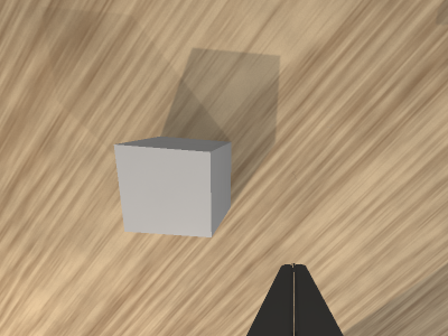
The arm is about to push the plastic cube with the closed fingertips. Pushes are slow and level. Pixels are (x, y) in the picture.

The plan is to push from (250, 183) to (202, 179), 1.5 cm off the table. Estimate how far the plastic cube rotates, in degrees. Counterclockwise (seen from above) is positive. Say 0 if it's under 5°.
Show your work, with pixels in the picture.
In the picture, it goes mostly left.
The center of mass is at (183, 182). Projected to the push's height, it's at (189, 178).
The push's line passes through the center of mass.
Pushing left, through the center of mass, slides it with almost no turn.
Answer: 0
